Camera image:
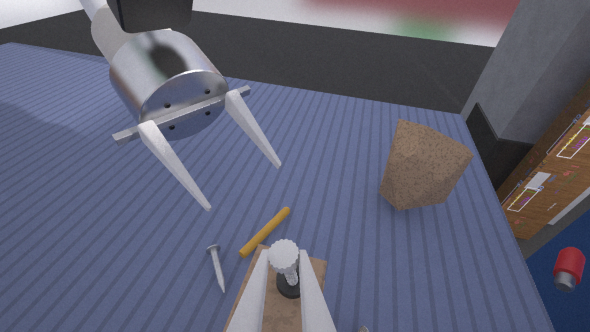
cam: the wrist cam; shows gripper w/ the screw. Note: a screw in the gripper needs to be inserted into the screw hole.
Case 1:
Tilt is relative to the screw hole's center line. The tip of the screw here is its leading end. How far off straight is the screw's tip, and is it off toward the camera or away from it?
3.1°, away from the camera
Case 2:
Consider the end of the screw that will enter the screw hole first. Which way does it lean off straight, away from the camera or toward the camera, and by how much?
Away from the camera, 3.1°
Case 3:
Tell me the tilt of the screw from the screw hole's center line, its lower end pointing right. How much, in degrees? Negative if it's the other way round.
+10.4
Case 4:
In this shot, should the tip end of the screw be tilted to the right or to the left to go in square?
It should be tilted to the left.
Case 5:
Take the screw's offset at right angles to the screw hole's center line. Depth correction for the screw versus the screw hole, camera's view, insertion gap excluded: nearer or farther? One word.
farther
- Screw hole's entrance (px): [292, 277]
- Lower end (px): [292, 280]
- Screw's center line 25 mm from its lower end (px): [284, 258]
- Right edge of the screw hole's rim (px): [299, 278]
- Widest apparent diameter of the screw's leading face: 11 px
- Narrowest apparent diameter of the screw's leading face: 11 px
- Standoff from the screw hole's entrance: 2.4 mm
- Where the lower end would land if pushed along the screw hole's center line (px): [292, 282]
